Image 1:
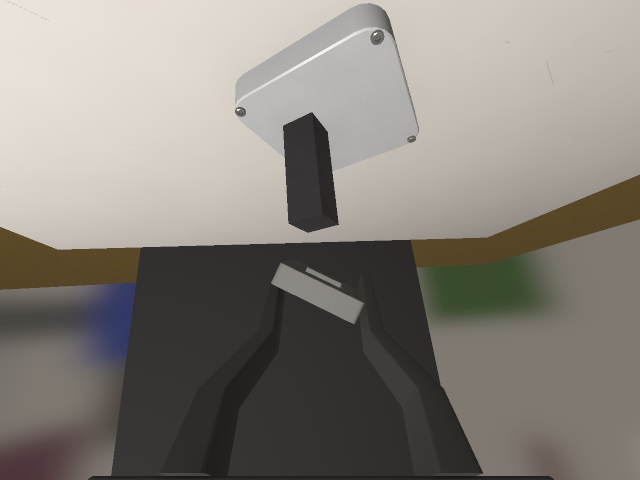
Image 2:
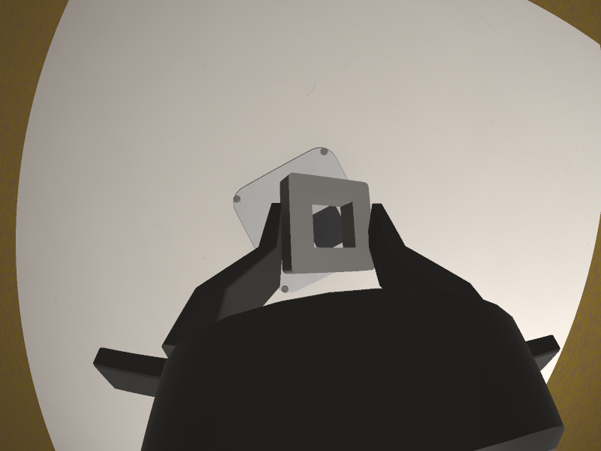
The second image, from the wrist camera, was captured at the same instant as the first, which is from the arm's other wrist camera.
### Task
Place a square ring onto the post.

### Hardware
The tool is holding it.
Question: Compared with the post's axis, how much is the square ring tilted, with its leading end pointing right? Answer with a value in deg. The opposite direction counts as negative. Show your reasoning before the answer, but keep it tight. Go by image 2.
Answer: Leading end at (322, 227)
10 mm back along its center line: (335, 222)
If it were straight, that would be at (322, 229)
The difference has a component of 13.3 px right
At about 2.64 px/mm, that's 13.3 / 2.64 = 5.0 mm
Its rear end leans asin(5.0 / 10) = 30° that way, so its leading end points left
So: -30

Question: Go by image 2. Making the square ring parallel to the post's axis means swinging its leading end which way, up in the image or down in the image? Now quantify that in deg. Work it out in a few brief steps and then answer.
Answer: Leading end at (322, 227)
10 mm back along its center line: (335, 222)
If it were straight, that would be at (322, 229)
The difference has a component of 6.7 px up in the image
At about 2.64 px/mm, that's 6.7 / 2.64 = 2.5 mm
Its rear end leans asin(2.5 / 10) = 14° that way, so its leading end points down in the image
So: up, 14 deg

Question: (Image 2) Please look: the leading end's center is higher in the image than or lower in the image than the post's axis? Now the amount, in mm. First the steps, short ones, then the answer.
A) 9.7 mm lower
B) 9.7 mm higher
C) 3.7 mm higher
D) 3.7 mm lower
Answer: Leading end at (322, 227), post at (327, 230)
Gap along the axis ≈ 25.0 mm
Pushed straight on, it lands at (323, 222)
Its miss has a component of 7.6 px up in the image
Scale that way ≈ 2.03 px/mm
Offset = 7.6 / 2.03 = 3.7 mm
So: C

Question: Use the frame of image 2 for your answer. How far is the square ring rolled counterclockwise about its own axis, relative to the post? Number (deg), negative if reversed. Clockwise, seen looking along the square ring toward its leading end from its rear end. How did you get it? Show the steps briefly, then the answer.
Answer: Across its leading end, its midline runs from (320, 184) to (324, 272)
Matched to the post, that would run from (301, 187) to (342, 266)
So it's rolled about 28° clockwise
So: -28

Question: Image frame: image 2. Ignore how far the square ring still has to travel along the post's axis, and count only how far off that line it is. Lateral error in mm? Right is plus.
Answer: -2.2 mm
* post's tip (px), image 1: (314, 224)
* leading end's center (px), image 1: (323, 277)
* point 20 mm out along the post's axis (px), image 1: (318, 265)
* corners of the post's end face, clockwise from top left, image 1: (288, 223), (322, 213), (338, 224), (307, 232)
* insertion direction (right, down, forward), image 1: [-0.09, -0.94, 0.32]
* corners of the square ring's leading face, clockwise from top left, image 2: (279, 179), (355, 188), (361, 271), (282, 274)
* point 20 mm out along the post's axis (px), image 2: (327, 235)
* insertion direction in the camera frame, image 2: [0.09, -0.09, 0.99]
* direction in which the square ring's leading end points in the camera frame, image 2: [-0.43, 0.18, 0.89]
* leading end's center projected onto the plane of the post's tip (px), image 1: (318, 226)

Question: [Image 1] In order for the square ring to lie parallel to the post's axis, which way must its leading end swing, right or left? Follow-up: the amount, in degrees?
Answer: left, 31 deg

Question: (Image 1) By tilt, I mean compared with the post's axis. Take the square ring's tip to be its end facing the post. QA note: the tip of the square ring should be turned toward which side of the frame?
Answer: Left
